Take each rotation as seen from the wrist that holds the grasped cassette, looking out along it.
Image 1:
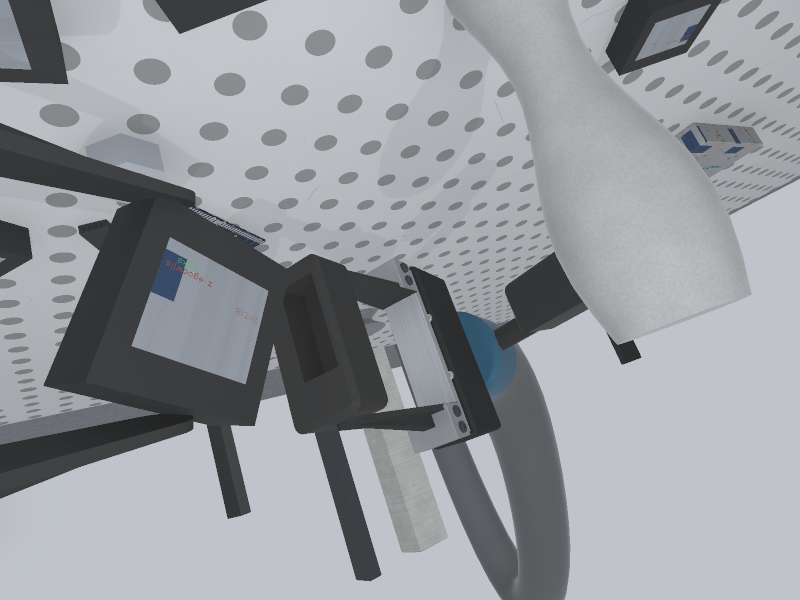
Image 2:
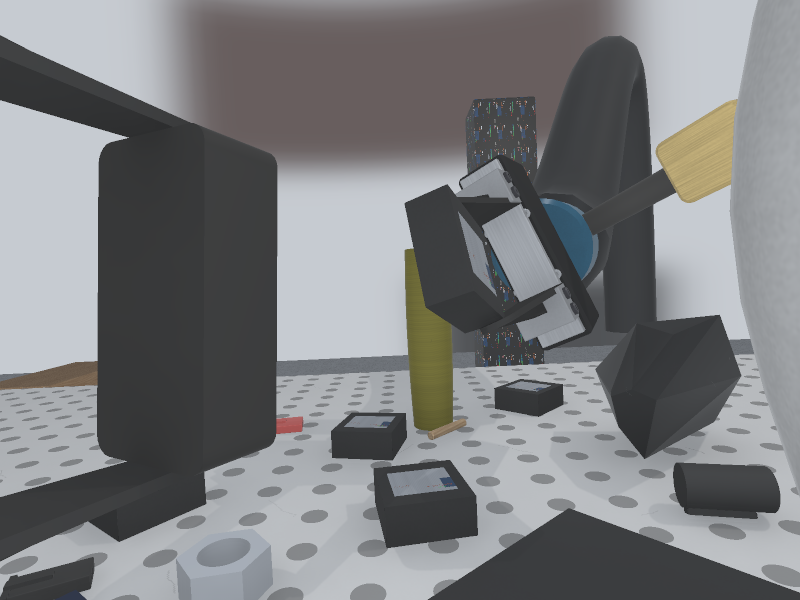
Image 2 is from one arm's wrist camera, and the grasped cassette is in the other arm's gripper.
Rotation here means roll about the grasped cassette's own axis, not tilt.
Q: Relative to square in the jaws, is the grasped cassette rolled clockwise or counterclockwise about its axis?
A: counterclockwise
